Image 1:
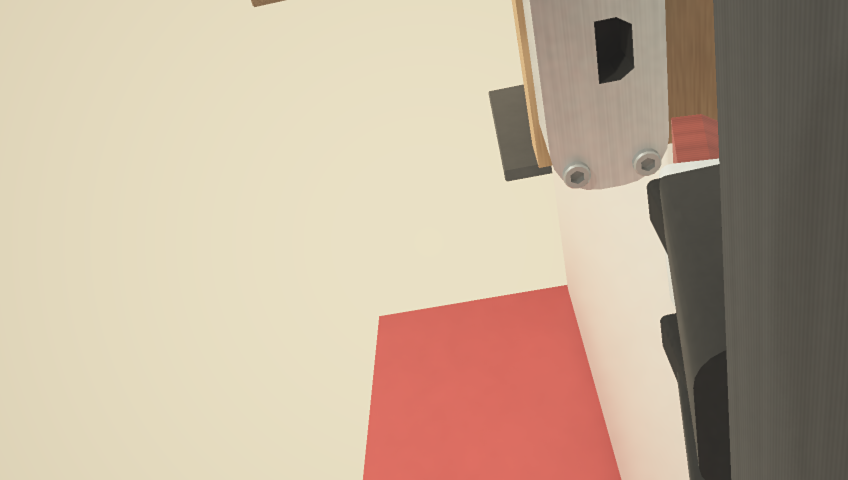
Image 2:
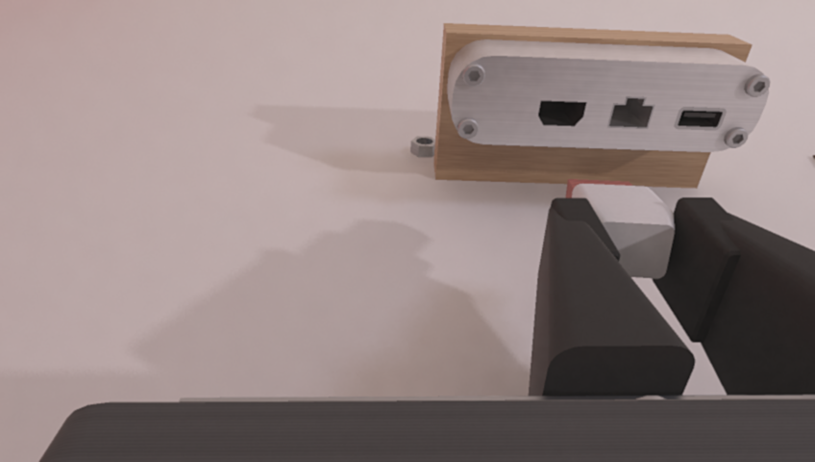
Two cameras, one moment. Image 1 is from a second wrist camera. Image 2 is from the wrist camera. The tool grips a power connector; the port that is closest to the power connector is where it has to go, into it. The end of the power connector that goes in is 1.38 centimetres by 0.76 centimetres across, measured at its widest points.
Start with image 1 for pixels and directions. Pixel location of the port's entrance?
(614, 50)

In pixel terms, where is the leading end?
(696, 149)

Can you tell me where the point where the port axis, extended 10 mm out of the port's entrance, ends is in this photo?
(625, 65)

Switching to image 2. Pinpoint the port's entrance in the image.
(561, 113)

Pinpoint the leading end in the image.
(595, 195)

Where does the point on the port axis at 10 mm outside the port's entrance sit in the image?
(569, 126)

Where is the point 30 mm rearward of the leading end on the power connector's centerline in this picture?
(628, 244)

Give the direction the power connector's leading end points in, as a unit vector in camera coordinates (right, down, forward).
[0.13, -0.36, 0.92]

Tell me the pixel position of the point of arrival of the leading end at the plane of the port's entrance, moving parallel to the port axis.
(551, 124)

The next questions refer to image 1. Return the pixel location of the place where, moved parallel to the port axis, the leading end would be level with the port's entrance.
(631, 57)

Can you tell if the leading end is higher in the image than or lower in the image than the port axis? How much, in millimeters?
lower, 1.7 mm

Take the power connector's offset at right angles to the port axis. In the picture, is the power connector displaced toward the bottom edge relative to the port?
Yes

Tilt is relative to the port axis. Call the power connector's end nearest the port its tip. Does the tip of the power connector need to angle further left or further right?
Further left

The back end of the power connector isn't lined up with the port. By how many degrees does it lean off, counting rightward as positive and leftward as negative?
-9°

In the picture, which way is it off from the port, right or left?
right

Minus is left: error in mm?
3.9 mm

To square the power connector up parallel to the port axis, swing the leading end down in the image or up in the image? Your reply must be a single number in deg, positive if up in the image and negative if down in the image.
-10

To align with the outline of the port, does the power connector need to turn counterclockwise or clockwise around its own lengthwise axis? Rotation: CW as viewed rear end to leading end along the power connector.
clockwise

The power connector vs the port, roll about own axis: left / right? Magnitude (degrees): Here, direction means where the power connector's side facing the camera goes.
left, 2 degrees

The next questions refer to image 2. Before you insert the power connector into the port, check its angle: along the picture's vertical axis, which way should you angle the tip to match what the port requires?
Up

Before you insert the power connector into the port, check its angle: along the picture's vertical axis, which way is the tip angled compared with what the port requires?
Down
